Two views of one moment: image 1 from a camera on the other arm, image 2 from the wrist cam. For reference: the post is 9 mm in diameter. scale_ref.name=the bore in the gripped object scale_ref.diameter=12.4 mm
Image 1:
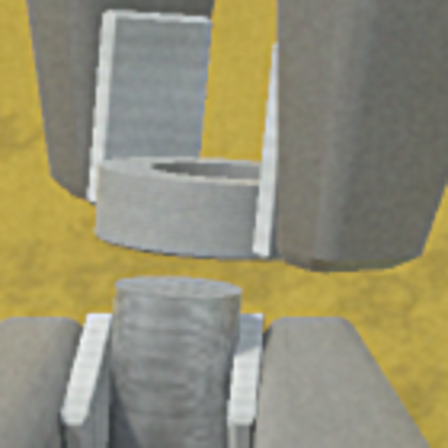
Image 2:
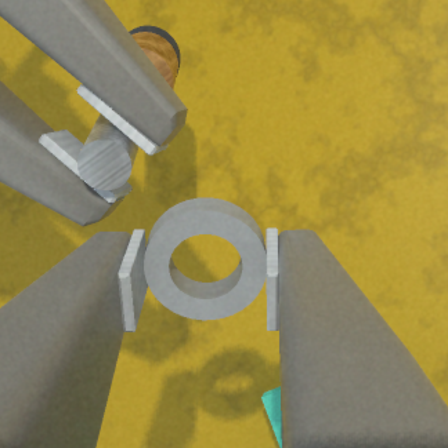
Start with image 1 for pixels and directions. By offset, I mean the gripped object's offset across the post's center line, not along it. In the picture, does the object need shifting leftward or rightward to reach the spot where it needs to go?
It needs shifting leftward.
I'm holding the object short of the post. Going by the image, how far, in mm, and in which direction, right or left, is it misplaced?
3 mm, right
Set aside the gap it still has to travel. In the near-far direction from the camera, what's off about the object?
It's too far from the camera.
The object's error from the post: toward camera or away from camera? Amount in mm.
Away from camera, 23 mm.
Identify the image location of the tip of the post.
(178, 286)
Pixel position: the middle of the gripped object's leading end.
(220, 242)
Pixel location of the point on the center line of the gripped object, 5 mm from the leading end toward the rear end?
(223, 182)
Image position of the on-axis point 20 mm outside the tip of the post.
(193, 1)
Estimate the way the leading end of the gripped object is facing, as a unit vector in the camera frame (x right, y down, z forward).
[-0.06, 0.98, 0.18]
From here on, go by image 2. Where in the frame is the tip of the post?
(104, 165)
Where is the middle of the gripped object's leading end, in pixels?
(206, 251)
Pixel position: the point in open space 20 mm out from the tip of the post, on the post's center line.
(84, 212)
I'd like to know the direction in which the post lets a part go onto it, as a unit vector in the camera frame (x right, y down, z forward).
[-0.04, -0.42, 0.91]
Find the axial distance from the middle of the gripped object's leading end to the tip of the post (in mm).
0 mm
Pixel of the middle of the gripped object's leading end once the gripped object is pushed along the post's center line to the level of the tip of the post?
(206, 251)
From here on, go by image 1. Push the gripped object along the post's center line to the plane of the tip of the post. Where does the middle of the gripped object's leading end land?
(220, 244)
